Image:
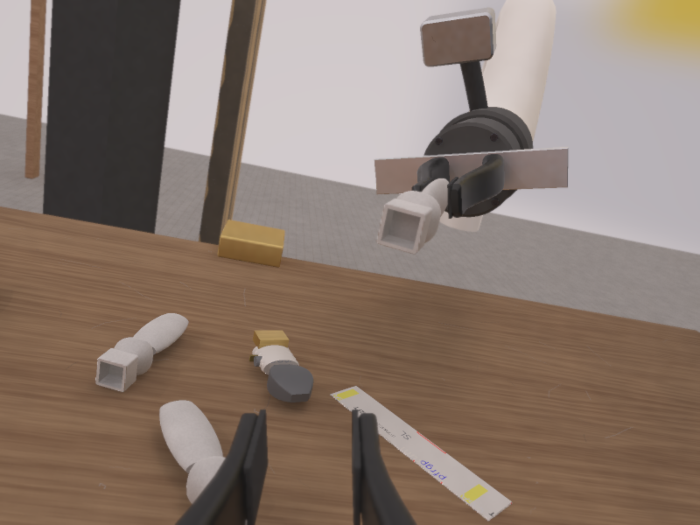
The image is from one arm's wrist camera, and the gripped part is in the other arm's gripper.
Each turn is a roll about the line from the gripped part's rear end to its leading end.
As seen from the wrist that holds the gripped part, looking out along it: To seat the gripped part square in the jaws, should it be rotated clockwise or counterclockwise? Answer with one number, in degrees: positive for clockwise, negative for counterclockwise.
+16

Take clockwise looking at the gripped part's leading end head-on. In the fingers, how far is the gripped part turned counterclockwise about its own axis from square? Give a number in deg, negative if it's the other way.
-16

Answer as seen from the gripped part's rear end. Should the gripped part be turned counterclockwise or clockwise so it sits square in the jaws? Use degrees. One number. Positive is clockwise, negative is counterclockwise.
+16
